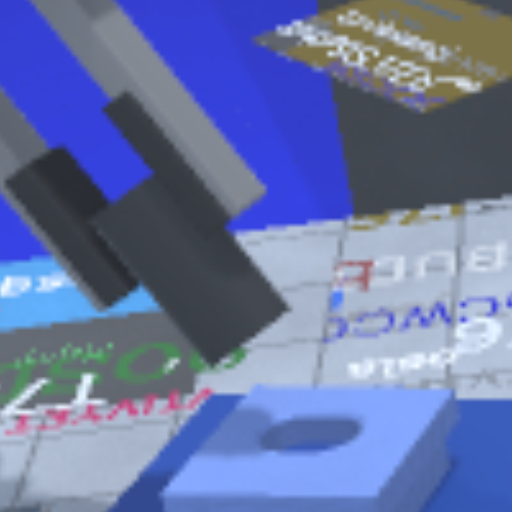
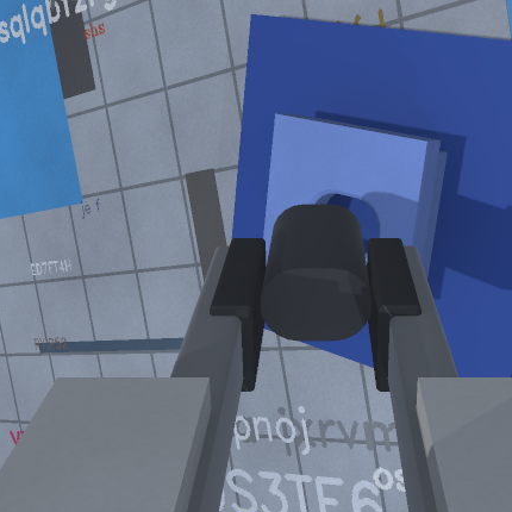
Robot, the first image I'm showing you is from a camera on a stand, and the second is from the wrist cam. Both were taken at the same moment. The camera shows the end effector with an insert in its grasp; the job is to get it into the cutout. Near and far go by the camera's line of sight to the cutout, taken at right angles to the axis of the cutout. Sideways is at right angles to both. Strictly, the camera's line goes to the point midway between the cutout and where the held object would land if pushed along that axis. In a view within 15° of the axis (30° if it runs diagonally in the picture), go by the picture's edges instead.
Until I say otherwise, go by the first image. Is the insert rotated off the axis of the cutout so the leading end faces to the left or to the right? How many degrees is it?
Right, 26°
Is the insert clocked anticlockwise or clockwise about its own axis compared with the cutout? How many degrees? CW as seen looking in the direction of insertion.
Anticlockwise, 5°
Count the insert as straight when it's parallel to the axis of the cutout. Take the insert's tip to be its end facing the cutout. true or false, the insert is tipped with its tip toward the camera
true
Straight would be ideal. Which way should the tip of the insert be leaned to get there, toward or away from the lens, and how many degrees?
Away from the lens, 24°
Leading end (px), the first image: [250, 338]
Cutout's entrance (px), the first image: [309, 430]
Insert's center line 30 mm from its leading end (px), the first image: [150, 214]
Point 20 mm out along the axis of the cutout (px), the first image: [292, 339]
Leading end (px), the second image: [317, 234]
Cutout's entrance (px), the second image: [341, 225]
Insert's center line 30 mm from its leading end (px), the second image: [316, 291]
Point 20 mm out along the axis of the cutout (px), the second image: [292, 236]
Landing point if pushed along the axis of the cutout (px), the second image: [368, 222]
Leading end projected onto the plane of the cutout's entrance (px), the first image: [269, 435]
